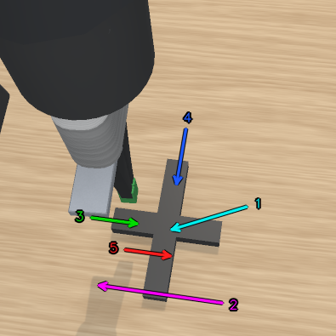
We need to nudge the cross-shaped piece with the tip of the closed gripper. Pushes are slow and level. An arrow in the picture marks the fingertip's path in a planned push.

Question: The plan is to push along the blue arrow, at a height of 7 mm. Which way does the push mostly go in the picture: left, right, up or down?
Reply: down

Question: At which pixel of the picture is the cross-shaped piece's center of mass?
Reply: [167, 227]

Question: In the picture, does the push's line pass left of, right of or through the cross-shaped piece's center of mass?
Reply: Through it

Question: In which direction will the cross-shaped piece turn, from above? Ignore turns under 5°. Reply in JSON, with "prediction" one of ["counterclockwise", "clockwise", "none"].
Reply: {"prediction": "none"}
